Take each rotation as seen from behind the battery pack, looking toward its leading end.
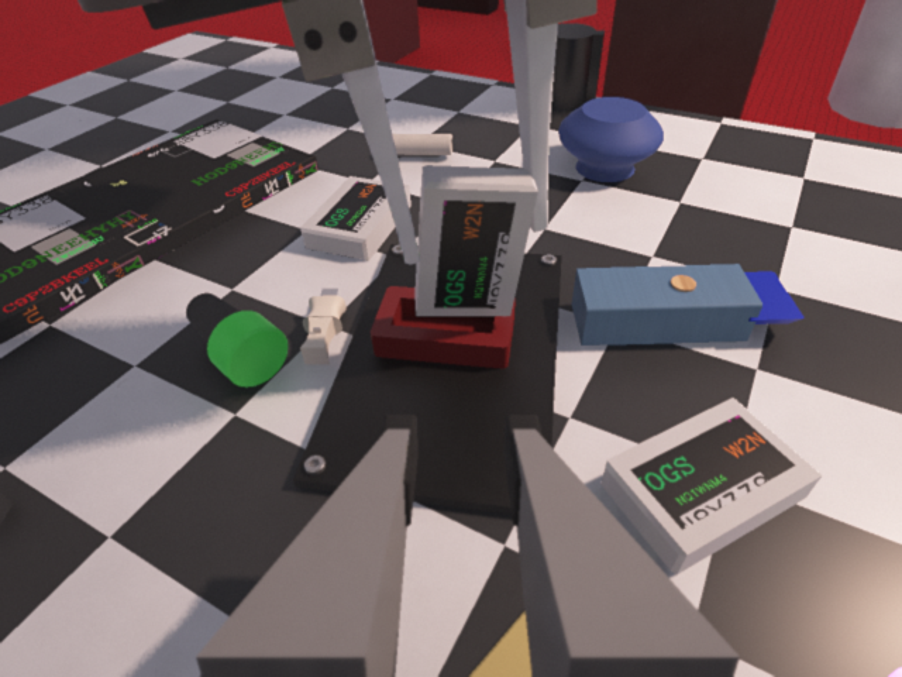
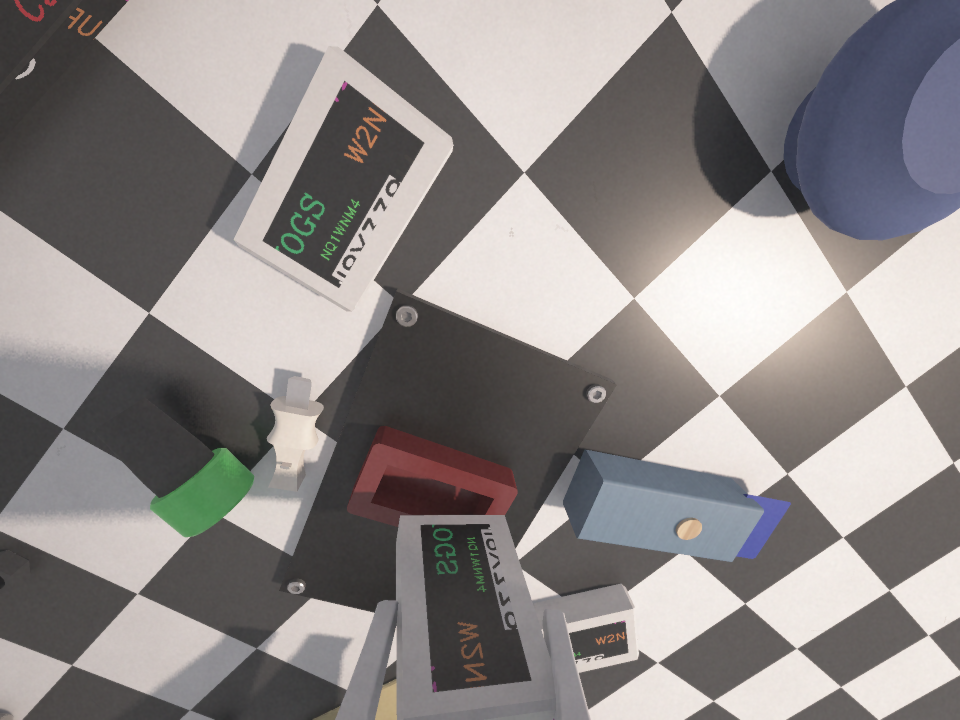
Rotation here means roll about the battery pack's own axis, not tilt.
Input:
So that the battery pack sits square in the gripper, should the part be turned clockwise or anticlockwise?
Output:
Anticlockwise
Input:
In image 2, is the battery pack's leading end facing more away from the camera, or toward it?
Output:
Away
